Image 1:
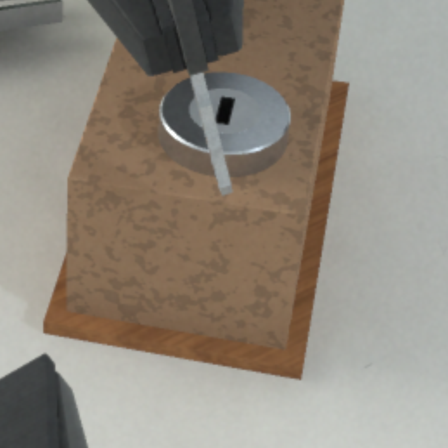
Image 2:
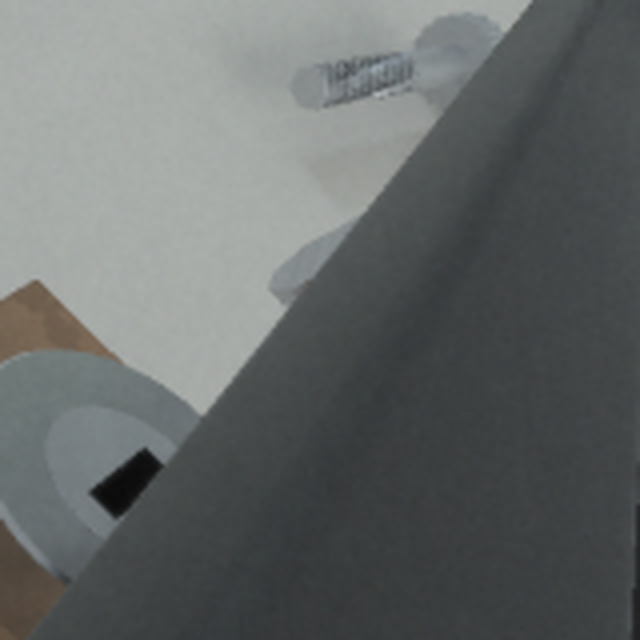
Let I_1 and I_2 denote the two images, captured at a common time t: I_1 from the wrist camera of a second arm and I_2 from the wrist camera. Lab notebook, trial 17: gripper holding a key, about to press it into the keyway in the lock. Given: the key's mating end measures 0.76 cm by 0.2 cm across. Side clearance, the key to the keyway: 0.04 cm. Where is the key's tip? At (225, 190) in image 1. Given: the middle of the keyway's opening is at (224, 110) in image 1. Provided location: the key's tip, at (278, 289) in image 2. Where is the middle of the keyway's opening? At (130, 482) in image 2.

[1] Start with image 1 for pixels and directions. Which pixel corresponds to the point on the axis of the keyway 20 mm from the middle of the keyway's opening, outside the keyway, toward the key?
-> (232, 25)
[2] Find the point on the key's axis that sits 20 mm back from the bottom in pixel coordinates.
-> (203, 102)
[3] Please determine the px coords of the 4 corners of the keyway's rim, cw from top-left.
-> (221, 96), (235, 98), (228, 125), (214, 123)
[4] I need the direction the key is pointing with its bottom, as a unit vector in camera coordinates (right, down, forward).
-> [0.29, 0.74, 0.60]
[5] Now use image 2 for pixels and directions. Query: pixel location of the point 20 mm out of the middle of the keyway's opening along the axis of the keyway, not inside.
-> (299, 294)
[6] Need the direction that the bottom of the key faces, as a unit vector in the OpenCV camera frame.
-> [-0.81, 0.50, 0.29]
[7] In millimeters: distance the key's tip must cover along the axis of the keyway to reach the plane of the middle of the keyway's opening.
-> 3.7 mm
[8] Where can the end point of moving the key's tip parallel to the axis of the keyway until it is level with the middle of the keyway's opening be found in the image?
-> (251, 319)
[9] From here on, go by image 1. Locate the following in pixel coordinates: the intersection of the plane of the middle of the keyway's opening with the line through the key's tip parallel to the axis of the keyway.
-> (224, 205)
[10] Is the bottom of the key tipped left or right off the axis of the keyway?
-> right
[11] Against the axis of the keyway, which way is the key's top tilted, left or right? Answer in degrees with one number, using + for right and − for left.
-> -15.0
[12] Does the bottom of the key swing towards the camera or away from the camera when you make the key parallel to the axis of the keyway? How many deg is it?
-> 0.3° away
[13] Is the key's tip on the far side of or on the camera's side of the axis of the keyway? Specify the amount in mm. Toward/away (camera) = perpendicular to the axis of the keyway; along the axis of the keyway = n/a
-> 26.8 mm to the camera's side
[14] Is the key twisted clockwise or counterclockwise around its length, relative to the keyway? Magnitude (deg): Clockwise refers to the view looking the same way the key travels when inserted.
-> 20.5° counterclockwise
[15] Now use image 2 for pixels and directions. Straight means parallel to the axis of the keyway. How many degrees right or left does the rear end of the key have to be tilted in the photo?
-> 15.0° left.
